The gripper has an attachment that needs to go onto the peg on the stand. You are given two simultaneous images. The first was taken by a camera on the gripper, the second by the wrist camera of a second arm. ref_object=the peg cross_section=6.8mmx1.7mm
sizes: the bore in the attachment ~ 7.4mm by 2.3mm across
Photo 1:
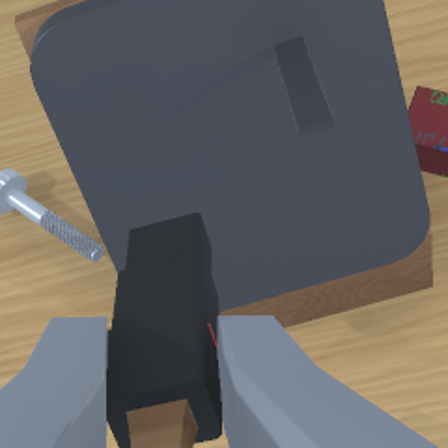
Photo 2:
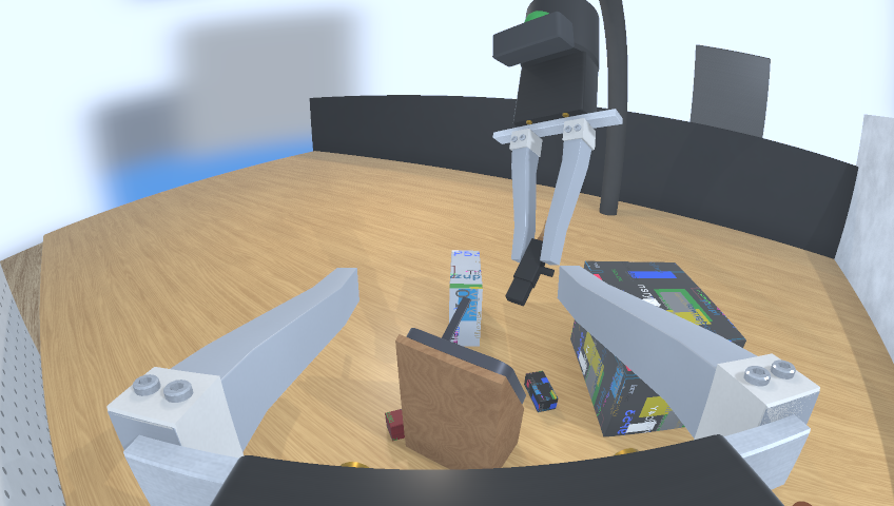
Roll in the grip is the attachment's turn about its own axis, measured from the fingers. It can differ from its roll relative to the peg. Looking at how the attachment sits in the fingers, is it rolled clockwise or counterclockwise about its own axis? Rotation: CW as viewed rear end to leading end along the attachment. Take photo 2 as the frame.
Counterclockwise

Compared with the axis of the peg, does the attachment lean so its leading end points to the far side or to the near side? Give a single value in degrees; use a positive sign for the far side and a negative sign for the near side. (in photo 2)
3.7

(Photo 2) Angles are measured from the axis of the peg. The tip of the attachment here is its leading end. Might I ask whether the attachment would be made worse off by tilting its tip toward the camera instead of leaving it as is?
No

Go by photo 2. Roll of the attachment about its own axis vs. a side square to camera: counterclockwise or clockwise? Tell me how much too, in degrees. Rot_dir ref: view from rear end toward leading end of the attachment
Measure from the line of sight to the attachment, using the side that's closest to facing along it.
21.2° clockwise

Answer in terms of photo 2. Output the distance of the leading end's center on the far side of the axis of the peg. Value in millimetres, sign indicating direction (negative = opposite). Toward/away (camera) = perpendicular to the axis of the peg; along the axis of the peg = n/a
-5.6

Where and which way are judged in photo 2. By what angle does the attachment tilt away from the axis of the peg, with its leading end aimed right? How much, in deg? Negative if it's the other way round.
-1.4

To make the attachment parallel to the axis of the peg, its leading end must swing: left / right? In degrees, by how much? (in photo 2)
1.4° right
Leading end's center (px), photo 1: (170, 238)
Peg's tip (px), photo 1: (316, 127)
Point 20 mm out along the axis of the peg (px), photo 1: (335, 184)
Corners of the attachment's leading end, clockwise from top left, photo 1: (128, 229), (199, 210), (212, 248), (142, 265)
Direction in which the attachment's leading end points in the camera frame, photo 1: [0.06, -0.55, 0.83]
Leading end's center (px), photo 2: (514, 301)
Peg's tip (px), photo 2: (467, 298)
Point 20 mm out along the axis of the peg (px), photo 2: (479, 274)
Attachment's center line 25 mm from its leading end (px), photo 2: (529, 271)
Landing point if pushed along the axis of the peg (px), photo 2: (508, 315)
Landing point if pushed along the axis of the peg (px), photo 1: (168, 206)

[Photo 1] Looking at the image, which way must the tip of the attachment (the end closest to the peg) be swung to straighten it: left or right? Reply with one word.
left

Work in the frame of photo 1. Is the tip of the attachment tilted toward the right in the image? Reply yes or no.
yes
